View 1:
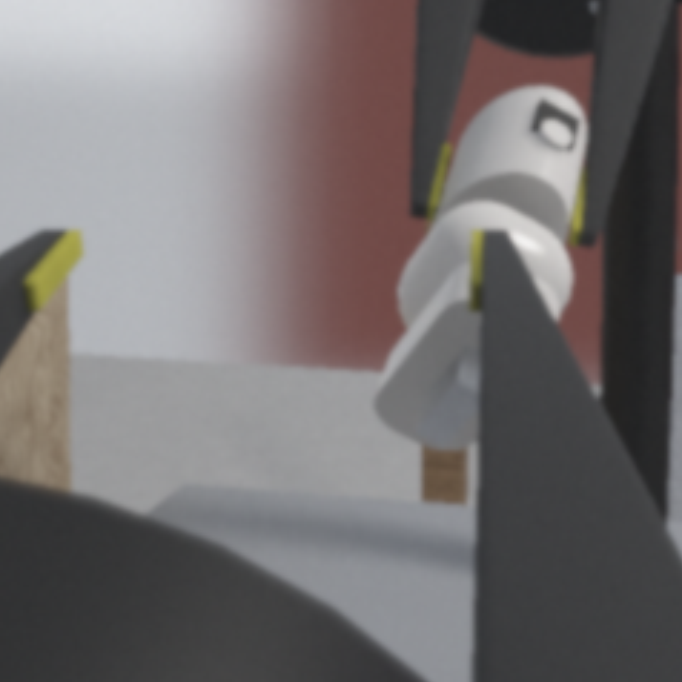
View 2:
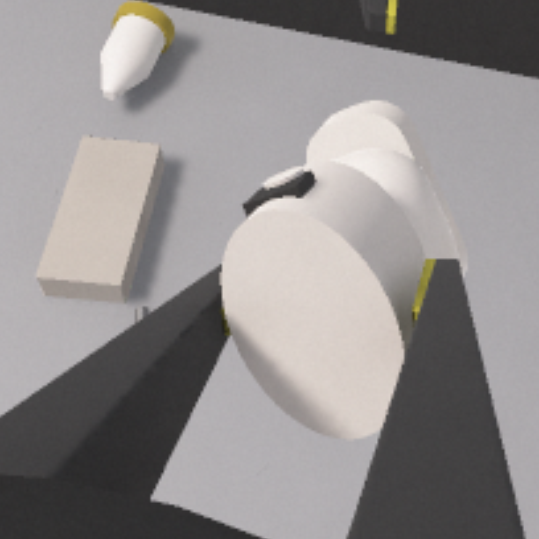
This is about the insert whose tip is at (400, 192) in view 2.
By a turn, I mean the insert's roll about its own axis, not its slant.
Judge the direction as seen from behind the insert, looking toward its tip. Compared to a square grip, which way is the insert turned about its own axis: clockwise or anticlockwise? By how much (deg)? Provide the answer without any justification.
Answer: 21 degrees anticlockwise
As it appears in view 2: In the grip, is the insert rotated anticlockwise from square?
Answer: Yes
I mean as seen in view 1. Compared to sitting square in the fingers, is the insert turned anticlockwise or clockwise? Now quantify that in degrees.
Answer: 21 degrees clockwise
